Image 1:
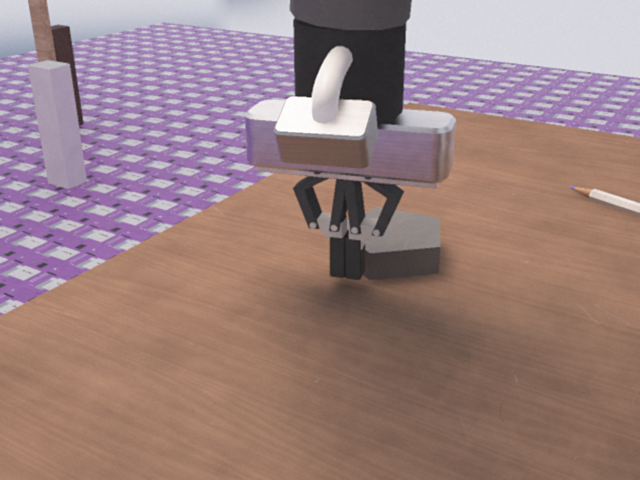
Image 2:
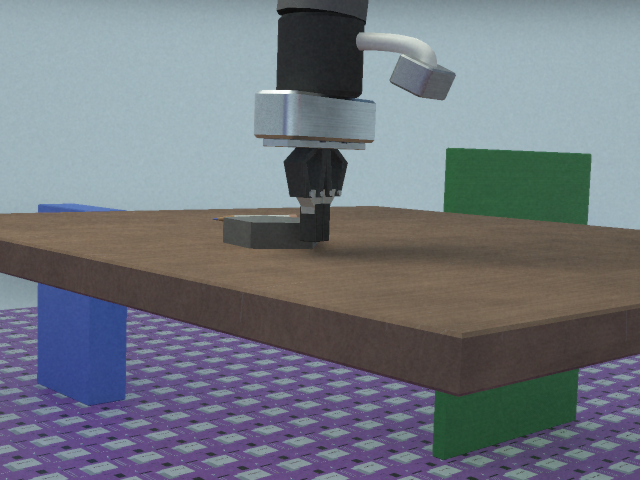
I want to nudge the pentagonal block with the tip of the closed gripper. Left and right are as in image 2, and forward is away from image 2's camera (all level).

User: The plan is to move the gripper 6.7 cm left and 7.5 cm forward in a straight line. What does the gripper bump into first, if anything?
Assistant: The pentagonal block
